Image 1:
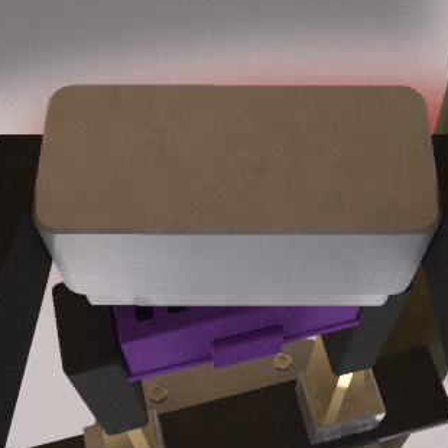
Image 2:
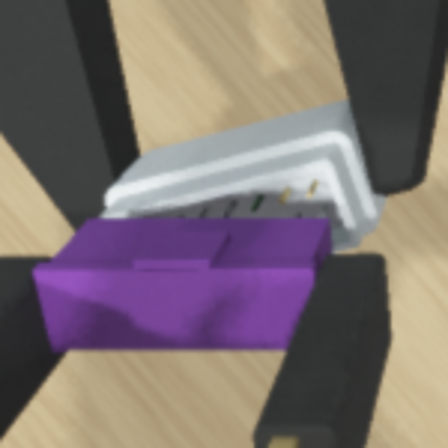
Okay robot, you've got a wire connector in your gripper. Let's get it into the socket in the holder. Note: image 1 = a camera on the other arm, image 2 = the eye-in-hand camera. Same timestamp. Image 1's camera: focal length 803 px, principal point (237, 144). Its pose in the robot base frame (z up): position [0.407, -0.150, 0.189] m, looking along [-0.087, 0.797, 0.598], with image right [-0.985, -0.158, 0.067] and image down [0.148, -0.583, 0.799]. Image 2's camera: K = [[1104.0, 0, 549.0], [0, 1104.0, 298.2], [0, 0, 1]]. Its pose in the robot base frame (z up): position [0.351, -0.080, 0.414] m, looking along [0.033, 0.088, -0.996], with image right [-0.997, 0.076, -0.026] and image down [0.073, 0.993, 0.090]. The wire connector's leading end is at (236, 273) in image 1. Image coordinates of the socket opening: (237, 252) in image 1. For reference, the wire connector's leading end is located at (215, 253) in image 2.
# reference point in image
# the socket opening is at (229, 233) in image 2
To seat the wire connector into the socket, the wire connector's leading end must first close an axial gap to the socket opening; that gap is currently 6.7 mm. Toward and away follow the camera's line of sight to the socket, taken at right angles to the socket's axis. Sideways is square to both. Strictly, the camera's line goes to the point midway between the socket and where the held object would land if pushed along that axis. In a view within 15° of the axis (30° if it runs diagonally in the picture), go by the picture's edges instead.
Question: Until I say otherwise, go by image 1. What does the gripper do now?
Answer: Turn the wire connector 14° anticlockwise, as seen from its rear end. Then push it straight in.
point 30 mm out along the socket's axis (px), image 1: (237, 330)
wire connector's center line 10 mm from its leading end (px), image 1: (236, 300)
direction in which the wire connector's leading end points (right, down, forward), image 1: [0.00, -0.51, -0.86]
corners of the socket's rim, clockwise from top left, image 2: (105, 225), (324, 169), (351, 241), (139, 293)
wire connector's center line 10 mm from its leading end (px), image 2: (195, 287)
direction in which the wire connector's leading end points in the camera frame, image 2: [0.00, -0.46, 0.89]
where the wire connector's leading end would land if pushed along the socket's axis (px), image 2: (228, 233)
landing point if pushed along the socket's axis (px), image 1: (236, 252)
